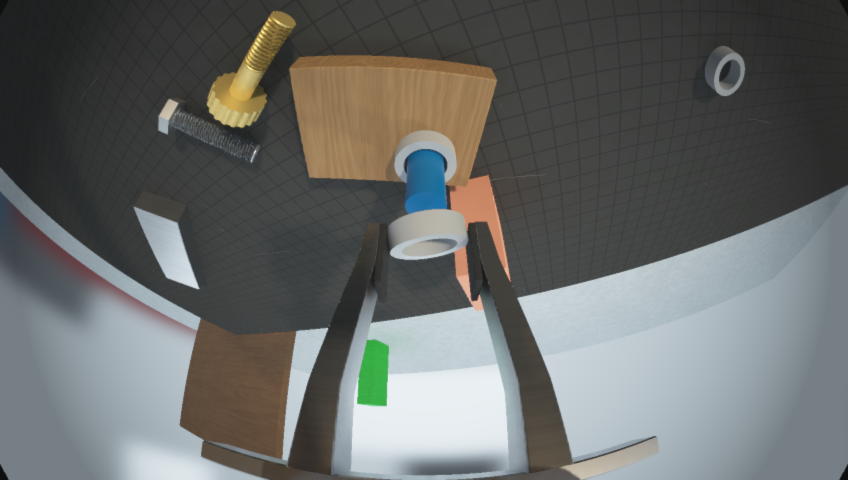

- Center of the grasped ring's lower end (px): (425, 225)
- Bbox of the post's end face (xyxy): [405, 192, 446, 219]
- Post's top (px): (426, 206)

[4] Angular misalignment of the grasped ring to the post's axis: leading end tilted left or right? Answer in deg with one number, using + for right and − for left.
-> -9

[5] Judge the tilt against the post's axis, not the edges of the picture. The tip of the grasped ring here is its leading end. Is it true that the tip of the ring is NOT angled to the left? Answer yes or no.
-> no
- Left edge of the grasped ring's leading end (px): (387, 231)
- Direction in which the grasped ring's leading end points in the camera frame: [-0.16, -0.94, 0.30]

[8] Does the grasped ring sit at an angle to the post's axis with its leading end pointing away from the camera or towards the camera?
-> Towards
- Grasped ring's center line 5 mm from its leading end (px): (427, 237)

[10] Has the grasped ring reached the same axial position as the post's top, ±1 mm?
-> No
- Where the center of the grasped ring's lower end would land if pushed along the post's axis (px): (425, 200)

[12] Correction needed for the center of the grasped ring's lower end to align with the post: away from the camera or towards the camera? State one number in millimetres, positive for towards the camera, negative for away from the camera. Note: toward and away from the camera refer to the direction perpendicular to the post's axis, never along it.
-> -4

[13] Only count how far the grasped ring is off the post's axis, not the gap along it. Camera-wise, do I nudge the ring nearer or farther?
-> farther
